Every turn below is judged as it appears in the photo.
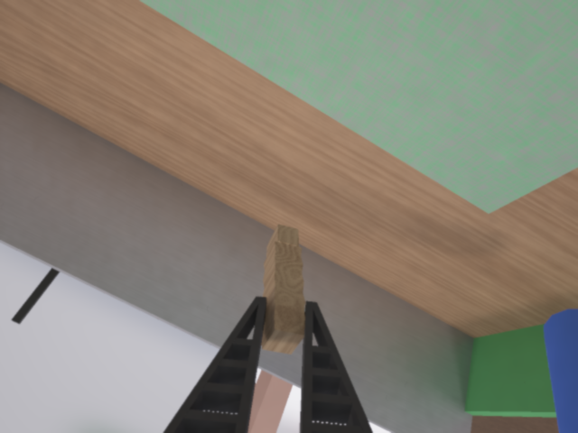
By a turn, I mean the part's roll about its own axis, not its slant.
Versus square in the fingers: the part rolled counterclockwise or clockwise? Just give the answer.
Clockwise

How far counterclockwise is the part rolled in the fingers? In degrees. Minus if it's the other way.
-17
